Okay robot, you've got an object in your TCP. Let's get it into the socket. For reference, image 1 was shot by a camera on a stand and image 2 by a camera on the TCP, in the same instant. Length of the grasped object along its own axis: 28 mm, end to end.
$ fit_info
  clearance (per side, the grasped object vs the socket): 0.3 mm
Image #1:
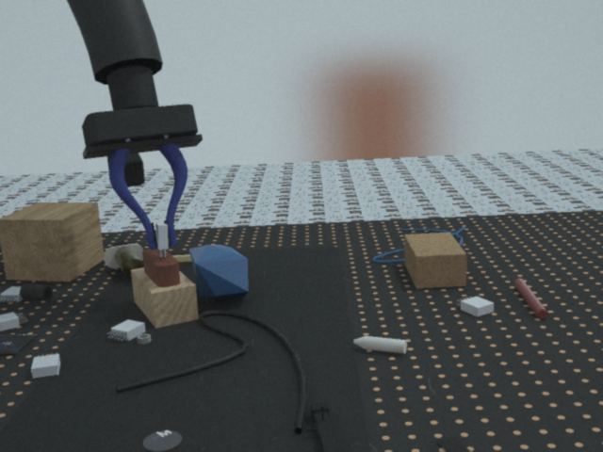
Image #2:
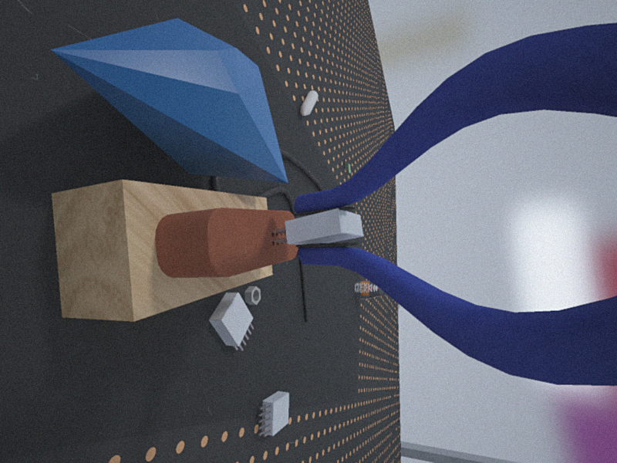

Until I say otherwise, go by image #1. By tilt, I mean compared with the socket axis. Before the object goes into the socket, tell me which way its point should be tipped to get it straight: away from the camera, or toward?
Away

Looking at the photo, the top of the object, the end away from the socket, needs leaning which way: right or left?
left

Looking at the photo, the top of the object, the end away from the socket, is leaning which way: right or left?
right

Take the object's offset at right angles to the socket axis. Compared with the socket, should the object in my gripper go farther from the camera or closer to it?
It should go closer to the camera.

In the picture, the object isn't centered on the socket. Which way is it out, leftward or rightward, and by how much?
Leftward, 0.7 mm
